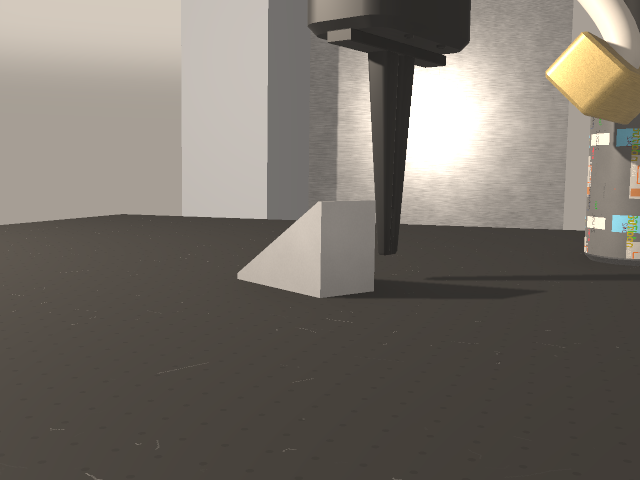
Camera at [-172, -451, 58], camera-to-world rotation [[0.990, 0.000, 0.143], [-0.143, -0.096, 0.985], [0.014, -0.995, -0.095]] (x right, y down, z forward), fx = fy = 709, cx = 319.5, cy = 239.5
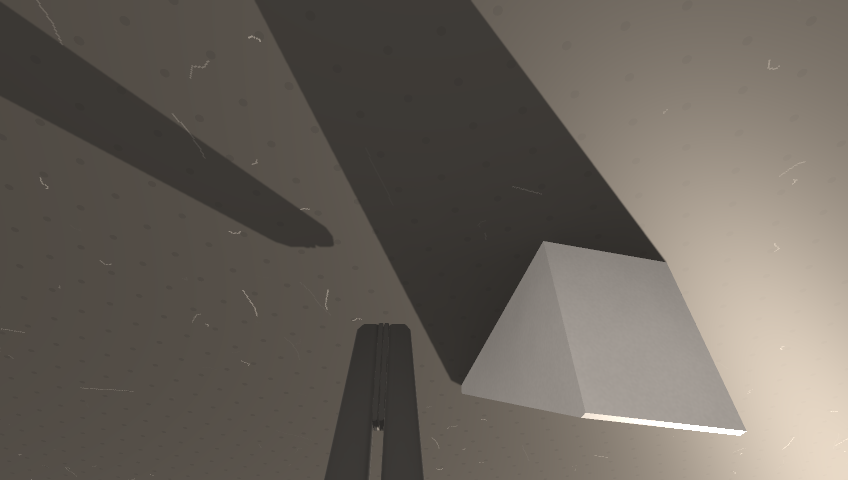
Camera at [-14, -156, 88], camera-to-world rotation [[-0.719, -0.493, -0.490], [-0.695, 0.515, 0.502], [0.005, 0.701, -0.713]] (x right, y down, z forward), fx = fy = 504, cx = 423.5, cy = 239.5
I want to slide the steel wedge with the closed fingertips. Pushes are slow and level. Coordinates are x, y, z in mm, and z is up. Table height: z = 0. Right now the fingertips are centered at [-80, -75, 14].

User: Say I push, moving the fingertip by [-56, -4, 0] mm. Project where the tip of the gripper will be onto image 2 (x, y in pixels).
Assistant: [536, 399]

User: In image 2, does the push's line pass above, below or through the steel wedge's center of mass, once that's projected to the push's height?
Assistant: Below it

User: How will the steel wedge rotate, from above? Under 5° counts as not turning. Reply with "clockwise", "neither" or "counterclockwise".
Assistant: counterclockwise

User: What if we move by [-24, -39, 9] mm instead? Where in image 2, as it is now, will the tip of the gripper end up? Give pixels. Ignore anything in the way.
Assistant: [581, 334]

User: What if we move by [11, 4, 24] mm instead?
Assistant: [328, 409]

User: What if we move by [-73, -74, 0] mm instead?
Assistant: [803, 321]

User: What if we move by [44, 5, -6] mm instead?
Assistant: [218, 233]
